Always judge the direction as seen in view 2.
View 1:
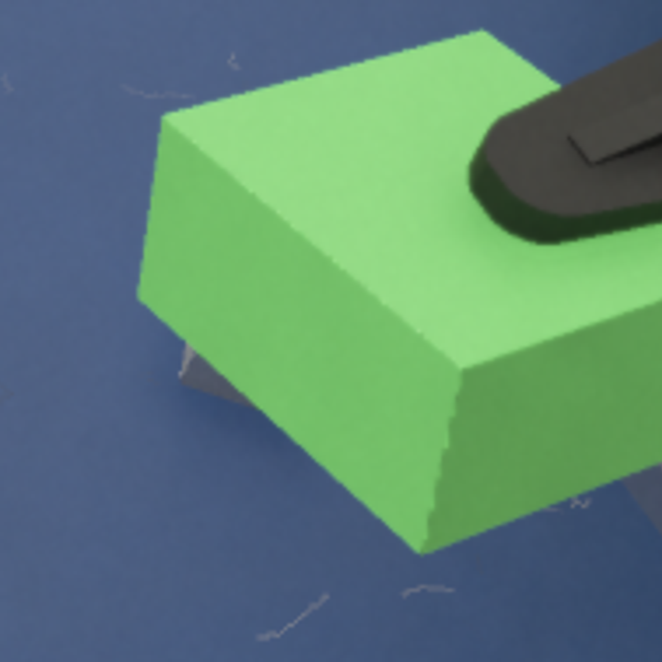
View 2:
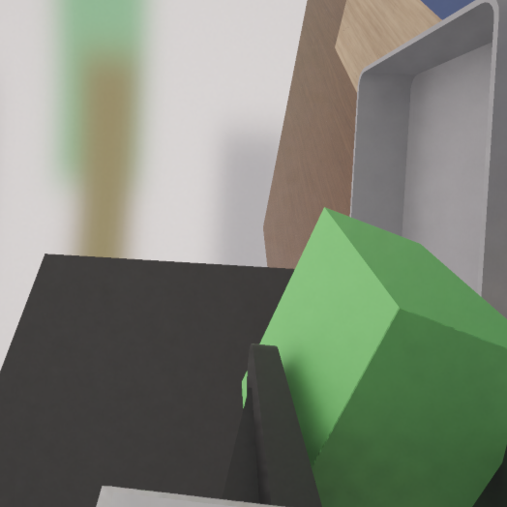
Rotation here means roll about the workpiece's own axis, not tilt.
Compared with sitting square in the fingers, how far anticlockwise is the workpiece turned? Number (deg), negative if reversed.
-18
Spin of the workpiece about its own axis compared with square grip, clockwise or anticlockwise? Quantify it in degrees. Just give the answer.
Clockwise, 18 deg
